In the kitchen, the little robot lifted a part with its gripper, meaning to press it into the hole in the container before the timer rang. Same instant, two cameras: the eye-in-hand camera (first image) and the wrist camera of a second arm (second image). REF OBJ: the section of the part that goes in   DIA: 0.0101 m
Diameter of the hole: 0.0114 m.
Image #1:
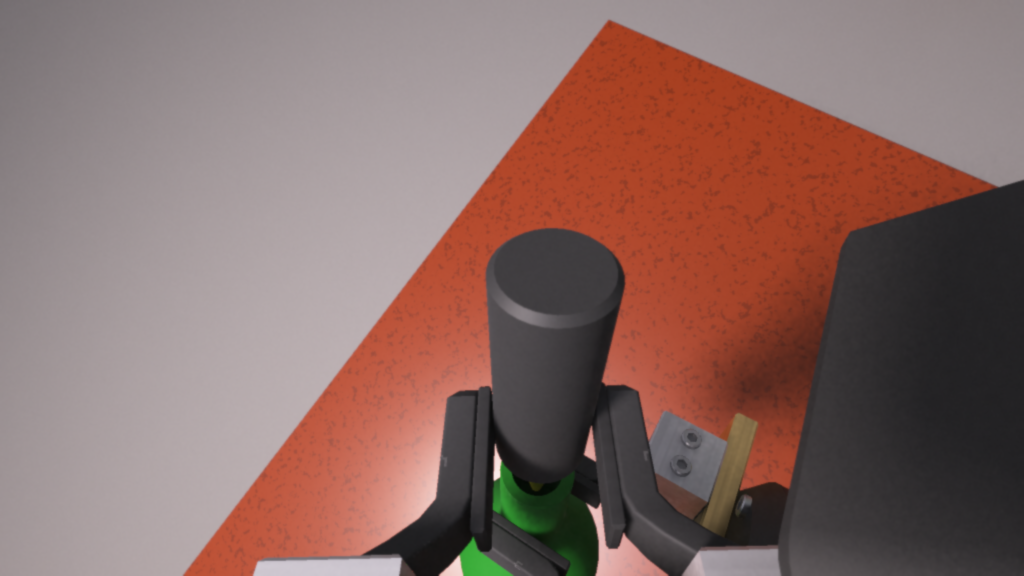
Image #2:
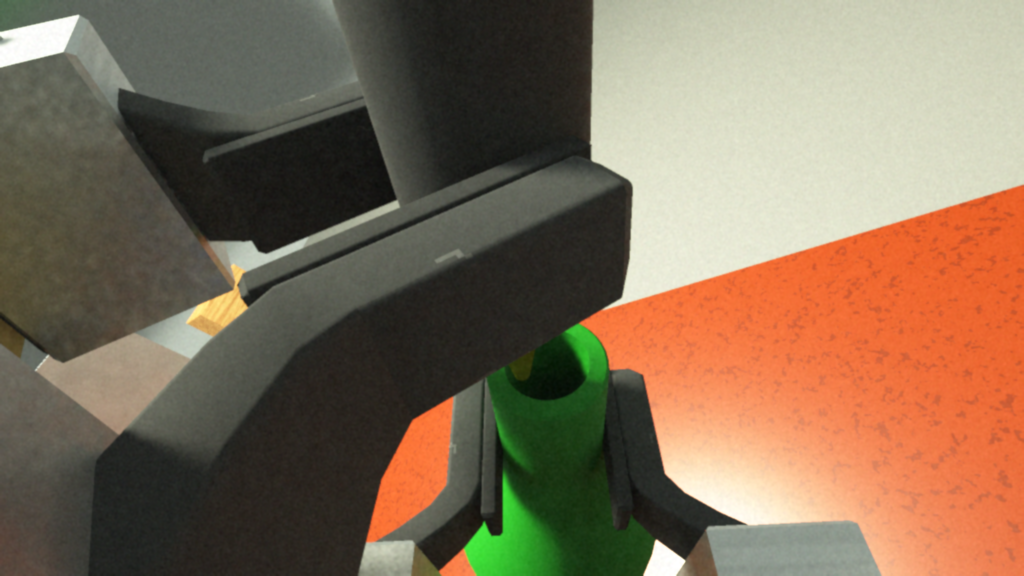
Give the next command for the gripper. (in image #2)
Move the part 3.4 mm right and 1.5 mm to the far side. Then push it straight in.
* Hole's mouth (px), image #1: (537, 469)
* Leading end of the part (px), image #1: (536, 486)
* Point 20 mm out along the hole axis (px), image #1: (541, 426)
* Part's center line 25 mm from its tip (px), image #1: (541, 431)
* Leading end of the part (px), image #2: (522, 373)
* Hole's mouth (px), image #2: (546, 362)
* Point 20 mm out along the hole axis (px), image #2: (539, 252)
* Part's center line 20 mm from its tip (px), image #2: (505, 264)
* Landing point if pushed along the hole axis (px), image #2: (522, 374)
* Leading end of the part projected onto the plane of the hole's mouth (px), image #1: (536, 486)
